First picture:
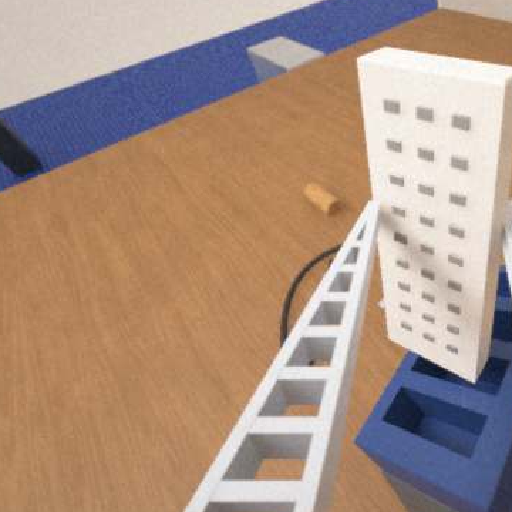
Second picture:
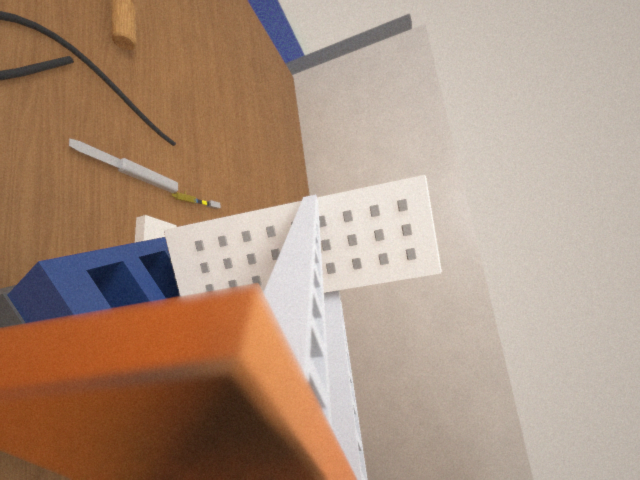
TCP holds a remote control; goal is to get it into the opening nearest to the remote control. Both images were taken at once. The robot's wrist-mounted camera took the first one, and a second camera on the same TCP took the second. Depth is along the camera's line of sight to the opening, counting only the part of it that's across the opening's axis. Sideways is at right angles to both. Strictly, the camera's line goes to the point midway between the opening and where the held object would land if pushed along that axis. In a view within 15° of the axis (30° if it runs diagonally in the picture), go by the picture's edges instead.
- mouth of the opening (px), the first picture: [457, 365]
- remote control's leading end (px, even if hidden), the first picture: [437, 349]
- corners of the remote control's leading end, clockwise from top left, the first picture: [405, 321], [485, 360], [473, 382], [391, 339]
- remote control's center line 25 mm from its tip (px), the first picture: [437, 312]
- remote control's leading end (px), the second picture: [181, 270]
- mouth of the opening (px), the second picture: [176, 290]
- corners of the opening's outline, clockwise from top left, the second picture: [138, 256], [164, 250], [211, 320], [190, 334]
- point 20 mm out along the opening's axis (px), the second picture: [201, 271]
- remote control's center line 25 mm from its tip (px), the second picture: [226, 262]
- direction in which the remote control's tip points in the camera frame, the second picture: [-0.97, 0.18, 0.13]
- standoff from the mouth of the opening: 10 mm
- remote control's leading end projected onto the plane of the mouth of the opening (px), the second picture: [169, 279]
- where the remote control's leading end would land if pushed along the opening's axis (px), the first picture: [446, 362]
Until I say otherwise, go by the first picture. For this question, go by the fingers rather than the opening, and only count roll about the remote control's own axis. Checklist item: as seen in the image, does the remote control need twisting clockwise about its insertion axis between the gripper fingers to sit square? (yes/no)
No
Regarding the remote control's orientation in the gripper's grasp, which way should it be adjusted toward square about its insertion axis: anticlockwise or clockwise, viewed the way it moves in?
Anticlockwise
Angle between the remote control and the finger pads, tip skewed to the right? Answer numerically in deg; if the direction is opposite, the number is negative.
0
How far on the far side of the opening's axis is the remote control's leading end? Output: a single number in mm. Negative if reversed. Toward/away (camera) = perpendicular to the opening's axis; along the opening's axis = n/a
6
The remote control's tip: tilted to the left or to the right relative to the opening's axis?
left
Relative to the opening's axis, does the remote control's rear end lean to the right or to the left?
right
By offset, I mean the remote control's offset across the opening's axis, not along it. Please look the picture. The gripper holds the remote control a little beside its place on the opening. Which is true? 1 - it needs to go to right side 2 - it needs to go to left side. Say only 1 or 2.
1
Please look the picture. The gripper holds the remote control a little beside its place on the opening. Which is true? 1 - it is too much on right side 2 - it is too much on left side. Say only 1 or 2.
2
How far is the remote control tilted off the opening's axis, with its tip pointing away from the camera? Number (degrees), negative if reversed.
16
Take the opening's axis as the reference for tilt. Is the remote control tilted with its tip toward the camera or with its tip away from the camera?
It's tilted 16° with its tip away from the camera.
